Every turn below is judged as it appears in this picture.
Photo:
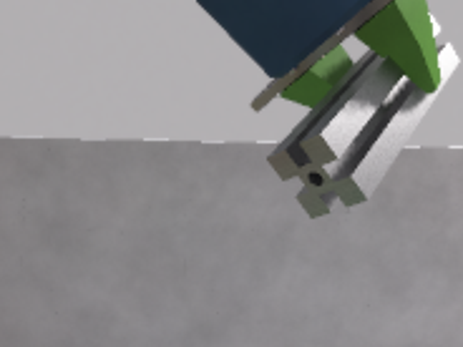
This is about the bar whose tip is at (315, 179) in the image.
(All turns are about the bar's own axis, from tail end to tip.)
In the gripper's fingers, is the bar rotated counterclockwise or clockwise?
clockwise

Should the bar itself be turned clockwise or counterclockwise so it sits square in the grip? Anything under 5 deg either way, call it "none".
counterclockwise
